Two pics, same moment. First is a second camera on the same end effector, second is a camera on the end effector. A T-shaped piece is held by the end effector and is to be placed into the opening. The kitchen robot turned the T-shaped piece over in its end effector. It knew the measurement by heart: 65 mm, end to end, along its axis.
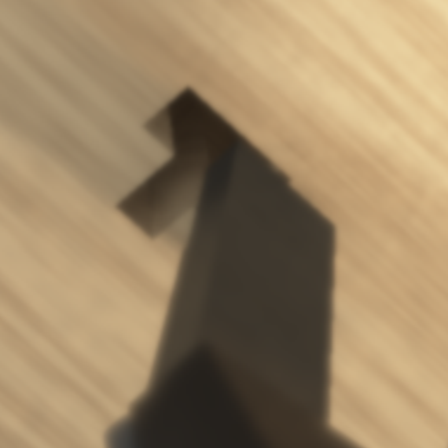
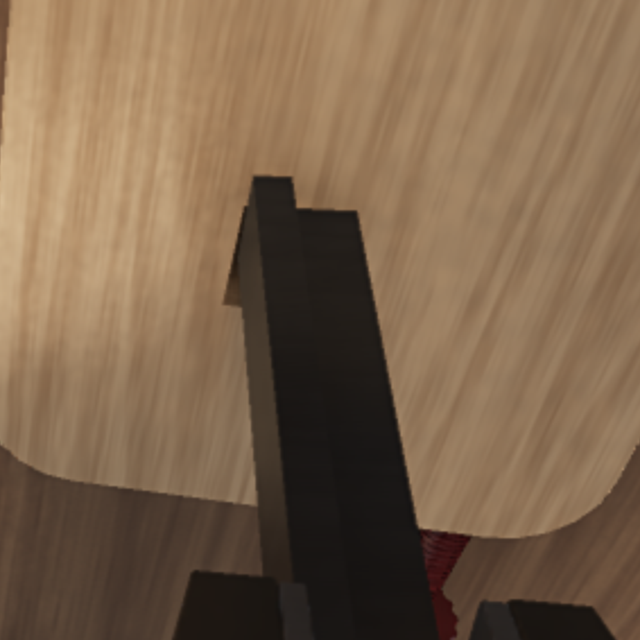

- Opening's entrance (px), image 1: [186, 178]
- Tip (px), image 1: [241, 223]
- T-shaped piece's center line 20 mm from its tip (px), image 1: [222, 326]
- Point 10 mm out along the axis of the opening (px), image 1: [192, 231]
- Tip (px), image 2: [299, 220]
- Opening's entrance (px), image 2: [292, 264]
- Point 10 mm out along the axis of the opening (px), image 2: [298, 319]
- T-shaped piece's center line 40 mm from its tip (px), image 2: [344, 549]
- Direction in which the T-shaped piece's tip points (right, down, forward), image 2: [0.04, -0.73, 0.68]
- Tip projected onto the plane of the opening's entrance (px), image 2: [298, 215]
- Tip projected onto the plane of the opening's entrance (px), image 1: [240, 218]
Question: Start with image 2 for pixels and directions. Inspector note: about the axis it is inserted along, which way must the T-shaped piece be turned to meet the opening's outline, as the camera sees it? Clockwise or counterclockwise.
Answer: clockwise
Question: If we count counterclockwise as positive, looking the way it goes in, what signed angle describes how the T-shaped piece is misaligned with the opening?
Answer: 3°
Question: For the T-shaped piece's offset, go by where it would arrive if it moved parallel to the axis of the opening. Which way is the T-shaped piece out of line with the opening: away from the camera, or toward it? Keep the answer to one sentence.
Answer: It is out of line toward the camera.
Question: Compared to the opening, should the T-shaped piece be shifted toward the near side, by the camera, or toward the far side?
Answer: Toward the far side, 6 mm.
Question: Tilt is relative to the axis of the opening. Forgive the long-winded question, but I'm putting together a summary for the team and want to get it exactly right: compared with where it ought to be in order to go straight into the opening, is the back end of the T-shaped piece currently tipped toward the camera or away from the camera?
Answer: Away
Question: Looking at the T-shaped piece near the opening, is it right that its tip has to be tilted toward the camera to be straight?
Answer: No
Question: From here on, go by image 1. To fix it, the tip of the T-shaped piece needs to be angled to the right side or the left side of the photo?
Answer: It needs to be angled to the left side.
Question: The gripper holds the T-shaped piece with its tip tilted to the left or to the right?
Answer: The tip is tilted to the right.
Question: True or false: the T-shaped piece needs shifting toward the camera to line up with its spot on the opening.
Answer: True
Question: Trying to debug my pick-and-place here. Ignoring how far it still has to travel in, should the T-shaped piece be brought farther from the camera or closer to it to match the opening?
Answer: Closer
